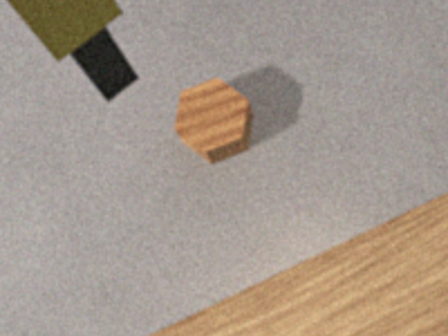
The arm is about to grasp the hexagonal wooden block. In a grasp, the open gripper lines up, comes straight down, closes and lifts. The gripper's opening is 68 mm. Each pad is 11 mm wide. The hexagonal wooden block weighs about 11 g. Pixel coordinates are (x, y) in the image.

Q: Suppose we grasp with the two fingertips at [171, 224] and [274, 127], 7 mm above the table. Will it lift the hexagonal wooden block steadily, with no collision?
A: No.
